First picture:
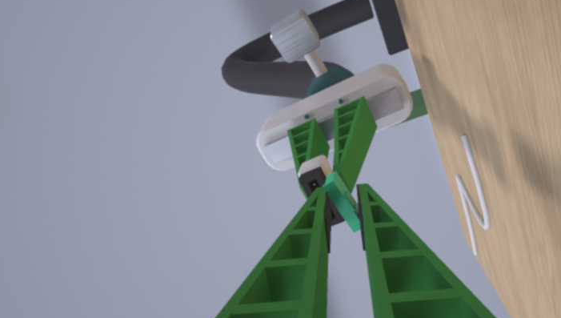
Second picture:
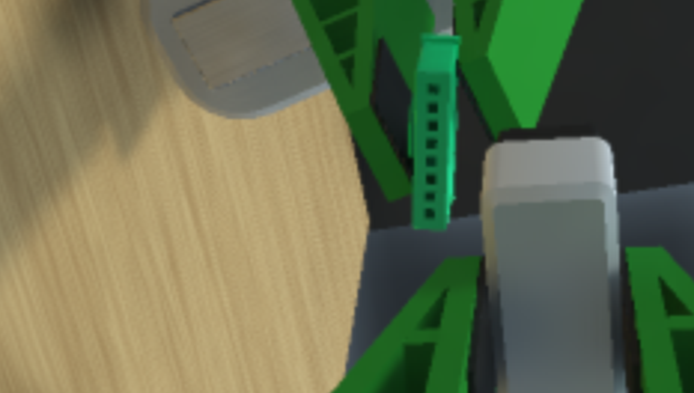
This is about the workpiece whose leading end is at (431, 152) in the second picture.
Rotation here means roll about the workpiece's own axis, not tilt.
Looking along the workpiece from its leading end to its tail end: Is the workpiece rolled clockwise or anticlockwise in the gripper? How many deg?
Clockwise, 26.6°

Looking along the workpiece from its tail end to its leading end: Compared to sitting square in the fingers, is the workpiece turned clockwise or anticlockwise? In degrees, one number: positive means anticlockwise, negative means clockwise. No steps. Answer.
26.6

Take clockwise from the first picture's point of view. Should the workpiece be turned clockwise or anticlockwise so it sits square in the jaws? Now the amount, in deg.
Clockwise, 26.6°

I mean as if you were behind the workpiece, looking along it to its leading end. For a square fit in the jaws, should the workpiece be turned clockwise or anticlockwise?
Clockwise
